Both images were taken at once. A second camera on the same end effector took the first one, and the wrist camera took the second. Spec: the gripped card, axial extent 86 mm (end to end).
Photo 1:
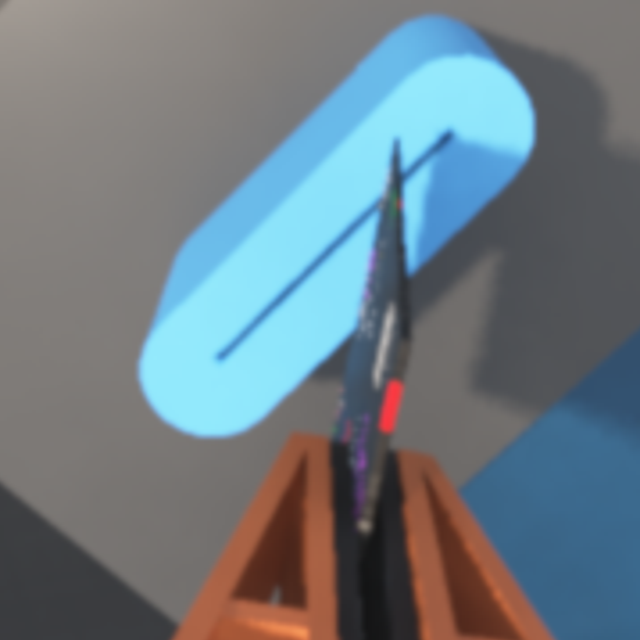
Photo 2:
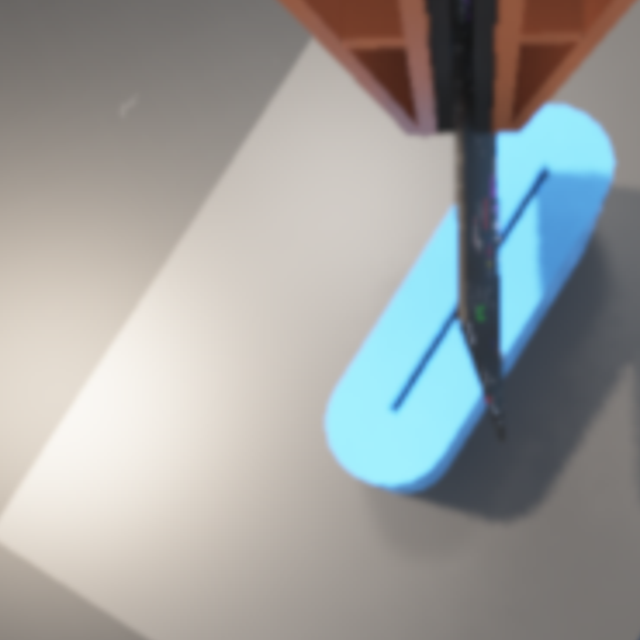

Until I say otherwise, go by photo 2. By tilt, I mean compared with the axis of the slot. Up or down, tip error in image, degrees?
Down 3°
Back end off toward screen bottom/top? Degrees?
Toward screen top, 3°
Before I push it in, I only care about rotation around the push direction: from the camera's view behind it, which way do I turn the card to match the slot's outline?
Clockwise
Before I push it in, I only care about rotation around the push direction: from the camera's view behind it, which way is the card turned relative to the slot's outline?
Counterclockwise
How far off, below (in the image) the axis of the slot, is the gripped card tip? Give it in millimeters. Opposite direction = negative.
3.2
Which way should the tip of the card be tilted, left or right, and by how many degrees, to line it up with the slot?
Left, 4 degrees
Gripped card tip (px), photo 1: [360, 313]
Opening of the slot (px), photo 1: [333, 250]
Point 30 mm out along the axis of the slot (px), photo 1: [335, 322]
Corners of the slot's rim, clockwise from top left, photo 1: [219, 355], [446, 133], [452, 139], [225, 360]
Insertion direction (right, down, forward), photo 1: [-0.01, -0.29, 0.96]
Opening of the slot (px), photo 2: [471, 288]
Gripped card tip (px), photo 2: [498, 286]
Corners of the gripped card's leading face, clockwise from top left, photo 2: [492, 143], [497, 143], [504, 433], [499, 433]
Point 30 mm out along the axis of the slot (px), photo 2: [471, 249]
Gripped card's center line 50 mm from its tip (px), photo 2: [480, 184]
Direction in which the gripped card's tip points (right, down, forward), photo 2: [0.09, 0.13, 0.99]
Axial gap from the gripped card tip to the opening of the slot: 16.7 mm
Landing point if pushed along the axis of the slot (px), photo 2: [496, 305]
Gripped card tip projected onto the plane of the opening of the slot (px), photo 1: [357, 274]
